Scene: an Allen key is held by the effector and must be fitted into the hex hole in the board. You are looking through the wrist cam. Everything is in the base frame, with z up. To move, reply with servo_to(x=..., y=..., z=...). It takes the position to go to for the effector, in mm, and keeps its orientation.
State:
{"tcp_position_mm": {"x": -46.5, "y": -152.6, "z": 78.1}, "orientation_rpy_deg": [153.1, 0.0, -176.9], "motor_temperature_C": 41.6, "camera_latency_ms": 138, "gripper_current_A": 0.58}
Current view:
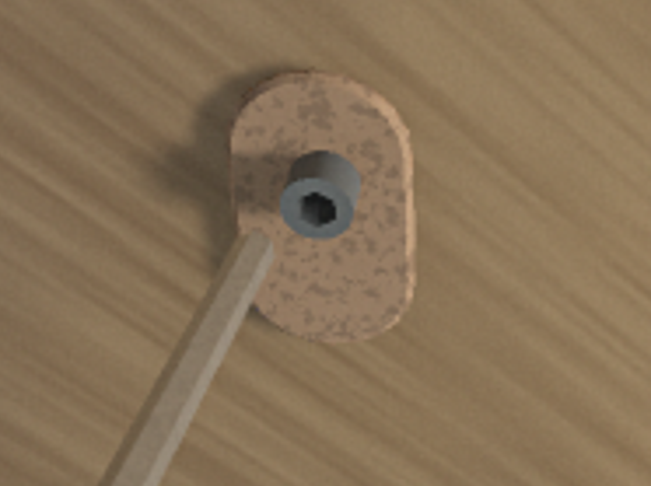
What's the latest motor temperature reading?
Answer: 41.6 C

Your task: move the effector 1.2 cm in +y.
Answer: servo_to(x=-46.5, y=-140.6, z=78.1)

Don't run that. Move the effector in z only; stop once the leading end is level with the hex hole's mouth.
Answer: servo_to(x=-46.5, y=-152.6, z=60.9)
